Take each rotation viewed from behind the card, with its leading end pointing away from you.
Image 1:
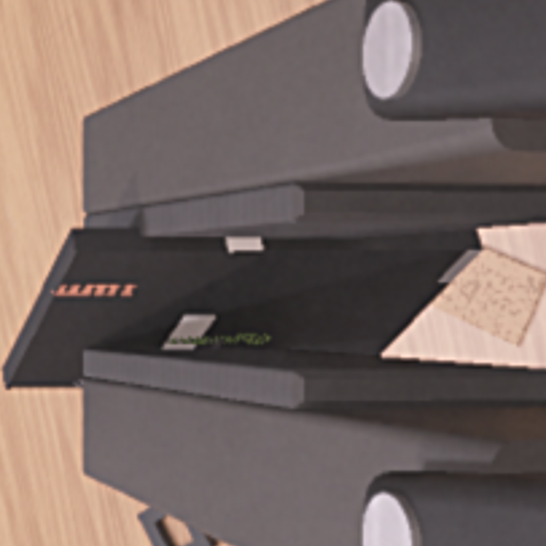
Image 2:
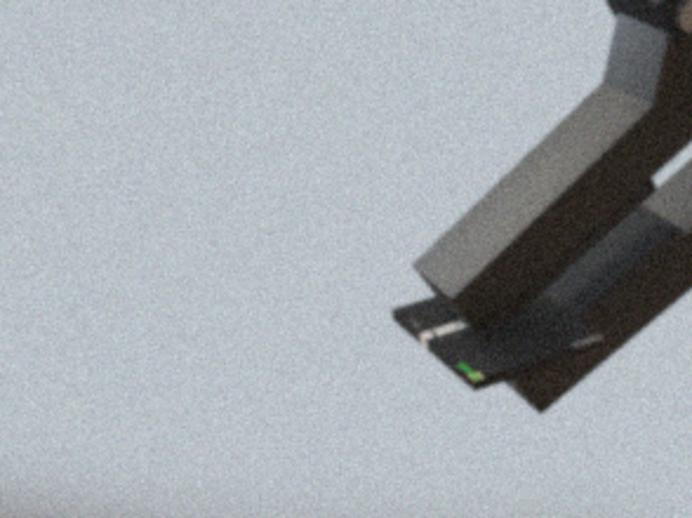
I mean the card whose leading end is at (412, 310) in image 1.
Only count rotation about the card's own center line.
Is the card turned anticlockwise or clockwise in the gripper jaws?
Anticlockwise

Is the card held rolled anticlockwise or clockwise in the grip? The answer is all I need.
Anticlockwise
